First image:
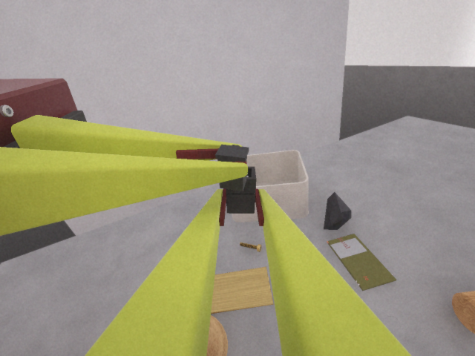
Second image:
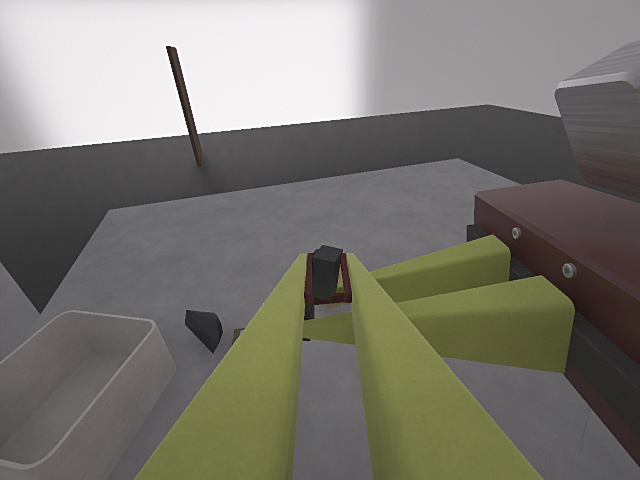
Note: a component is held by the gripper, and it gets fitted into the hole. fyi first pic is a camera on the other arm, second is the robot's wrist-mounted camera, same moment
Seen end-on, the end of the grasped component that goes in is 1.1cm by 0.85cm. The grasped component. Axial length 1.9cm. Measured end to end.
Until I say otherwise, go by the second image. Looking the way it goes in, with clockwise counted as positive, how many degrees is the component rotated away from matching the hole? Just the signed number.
+12.6

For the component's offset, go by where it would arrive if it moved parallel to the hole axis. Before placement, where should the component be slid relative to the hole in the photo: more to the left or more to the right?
It should be slid more to the left.

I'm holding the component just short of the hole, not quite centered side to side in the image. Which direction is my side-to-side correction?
Leftward.

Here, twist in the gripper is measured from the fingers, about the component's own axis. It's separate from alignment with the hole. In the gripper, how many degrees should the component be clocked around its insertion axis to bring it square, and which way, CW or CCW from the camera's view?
18.2° CCW

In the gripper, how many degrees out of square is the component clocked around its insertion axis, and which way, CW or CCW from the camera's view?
18.2° CW

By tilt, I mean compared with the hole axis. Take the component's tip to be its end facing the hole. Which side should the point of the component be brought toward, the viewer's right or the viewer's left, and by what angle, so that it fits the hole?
The viewer's right, 5.3°

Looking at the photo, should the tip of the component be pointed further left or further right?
It should be pointed further right.

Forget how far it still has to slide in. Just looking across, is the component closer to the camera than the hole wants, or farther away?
closer

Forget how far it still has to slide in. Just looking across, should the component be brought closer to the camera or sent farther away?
farther away

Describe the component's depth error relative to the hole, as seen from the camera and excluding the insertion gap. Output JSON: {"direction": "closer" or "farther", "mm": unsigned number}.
{"direction": "closer", "mm": 5.4}
